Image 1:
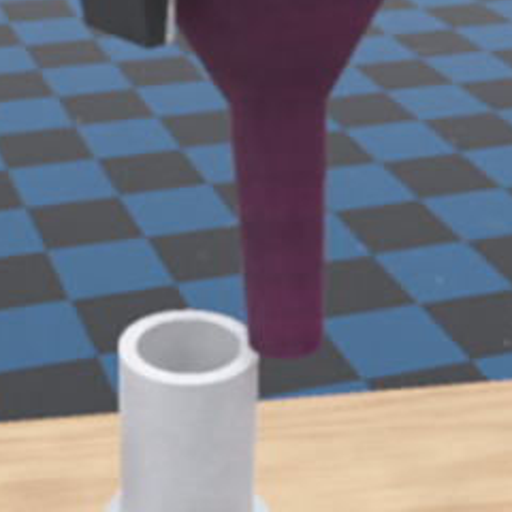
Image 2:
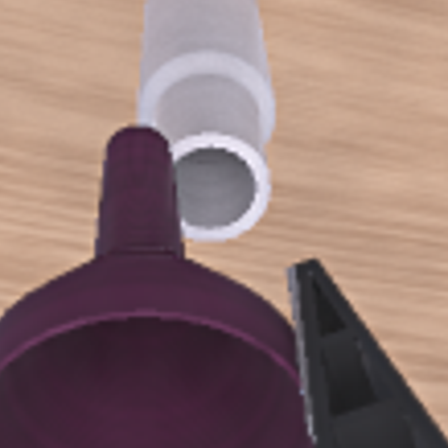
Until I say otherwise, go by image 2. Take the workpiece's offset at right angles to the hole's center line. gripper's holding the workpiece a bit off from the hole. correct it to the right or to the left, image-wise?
to the right

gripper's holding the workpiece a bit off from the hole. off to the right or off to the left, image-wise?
to the left

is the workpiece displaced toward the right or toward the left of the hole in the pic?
toward the left

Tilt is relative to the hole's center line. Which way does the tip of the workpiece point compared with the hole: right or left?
Left

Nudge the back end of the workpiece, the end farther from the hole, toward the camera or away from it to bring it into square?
Toward the camera

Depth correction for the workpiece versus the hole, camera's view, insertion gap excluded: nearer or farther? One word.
farther

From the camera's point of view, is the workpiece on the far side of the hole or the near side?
The near side
